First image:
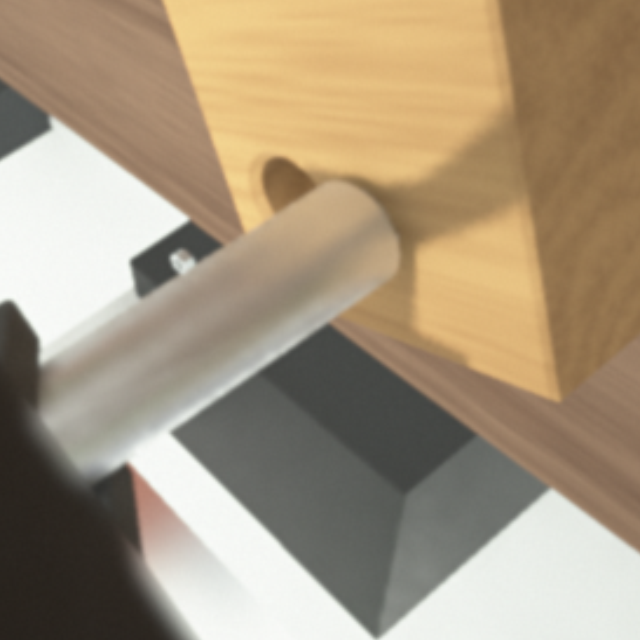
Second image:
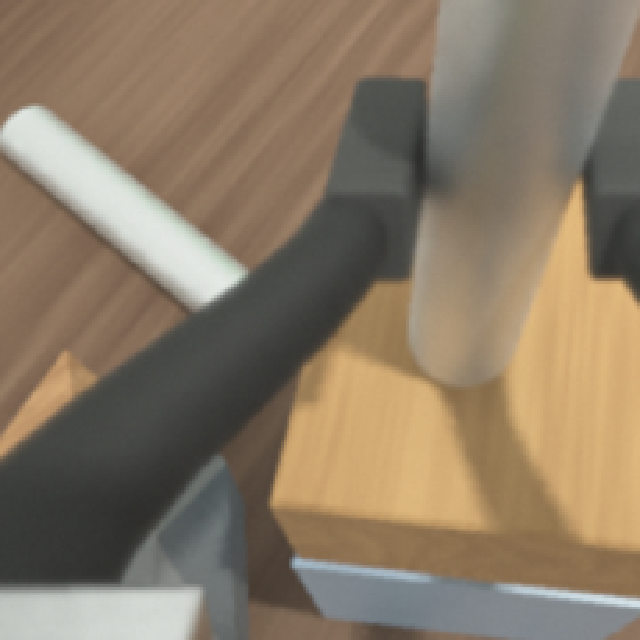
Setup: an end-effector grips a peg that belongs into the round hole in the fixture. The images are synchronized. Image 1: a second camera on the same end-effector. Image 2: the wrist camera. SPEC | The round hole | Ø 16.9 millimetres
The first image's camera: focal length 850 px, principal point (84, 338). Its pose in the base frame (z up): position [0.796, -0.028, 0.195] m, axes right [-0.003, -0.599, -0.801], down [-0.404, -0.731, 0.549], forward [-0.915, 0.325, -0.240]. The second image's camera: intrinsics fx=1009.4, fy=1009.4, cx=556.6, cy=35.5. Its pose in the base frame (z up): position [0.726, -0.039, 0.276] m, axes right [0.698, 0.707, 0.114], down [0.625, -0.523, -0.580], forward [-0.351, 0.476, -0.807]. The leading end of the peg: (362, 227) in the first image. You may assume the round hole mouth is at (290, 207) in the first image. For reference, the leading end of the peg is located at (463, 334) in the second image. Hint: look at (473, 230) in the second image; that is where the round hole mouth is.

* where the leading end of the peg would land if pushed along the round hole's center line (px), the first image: (369, 222)
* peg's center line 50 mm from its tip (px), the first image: (78, 415)
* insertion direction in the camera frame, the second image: [-0.11, 0.58, 0.81]
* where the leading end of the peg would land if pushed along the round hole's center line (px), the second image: (463, 337)
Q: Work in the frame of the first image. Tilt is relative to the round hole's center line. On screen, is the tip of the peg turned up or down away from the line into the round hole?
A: down
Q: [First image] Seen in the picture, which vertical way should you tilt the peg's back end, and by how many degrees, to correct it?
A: Down, 2°
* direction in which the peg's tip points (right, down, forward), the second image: [-0.15, 0.57, 0.81]
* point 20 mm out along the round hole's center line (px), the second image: (479, 172)
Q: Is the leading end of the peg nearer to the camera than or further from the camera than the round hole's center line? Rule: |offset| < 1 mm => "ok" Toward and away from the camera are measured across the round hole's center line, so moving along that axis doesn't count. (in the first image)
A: nearer
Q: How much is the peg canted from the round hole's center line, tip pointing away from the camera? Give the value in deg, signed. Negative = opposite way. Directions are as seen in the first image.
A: 1
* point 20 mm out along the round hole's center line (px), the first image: (195, 272)
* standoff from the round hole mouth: 0.001 m
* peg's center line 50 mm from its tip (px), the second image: (497, 184)
